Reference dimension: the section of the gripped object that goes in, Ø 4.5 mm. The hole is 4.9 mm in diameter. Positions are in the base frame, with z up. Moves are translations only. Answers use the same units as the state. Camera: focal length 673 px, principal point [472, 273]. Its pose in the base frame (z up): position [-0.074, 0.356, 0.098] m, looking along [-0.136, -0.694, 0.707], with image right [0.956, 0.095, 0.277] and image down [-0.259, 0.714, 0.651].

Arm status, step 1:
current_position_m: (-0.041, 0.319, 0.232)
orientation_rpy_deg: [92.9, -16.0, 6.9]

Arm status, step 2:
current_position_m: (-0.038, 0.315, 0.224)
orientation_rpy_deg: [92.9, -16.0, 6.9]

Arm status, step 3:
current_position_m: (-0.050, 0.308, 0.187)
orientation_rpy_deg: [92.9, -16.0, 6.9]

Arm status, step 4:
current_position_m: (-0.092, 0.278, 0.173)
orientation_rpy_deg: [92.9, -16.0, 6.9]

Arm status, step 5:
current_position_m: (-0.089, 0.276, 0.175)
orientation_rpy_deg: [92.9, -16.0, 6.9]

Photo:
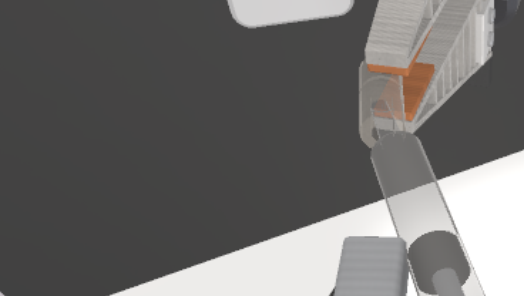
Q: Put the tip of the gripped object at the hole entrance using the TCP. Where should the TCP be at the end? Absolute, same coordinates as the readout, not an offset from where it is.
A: (-0.091, 0.275, 0.182)

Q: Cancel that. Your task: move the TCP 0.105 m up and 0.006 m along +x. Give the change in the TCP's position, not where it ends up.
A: (0.006, 0.000, 0.105)
